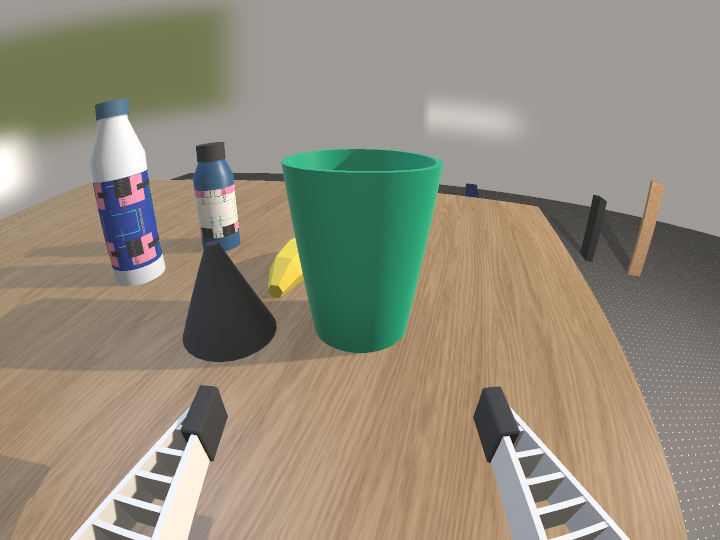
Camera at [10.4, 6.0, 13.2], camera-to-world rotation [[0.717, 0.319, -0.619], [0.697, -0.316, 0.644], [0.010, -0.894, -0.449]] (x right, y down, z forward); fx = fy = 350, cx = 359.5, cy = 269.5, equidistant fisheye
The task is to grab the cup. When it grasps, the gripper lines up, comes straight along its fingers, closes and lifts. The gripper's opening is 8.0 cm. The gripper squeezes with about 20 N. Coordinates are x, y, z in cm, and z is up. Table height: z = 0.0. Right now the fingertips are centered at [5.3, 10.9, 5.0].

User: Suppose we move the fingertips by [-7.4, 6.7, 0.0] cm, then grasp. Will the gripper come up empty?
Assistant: Yes.
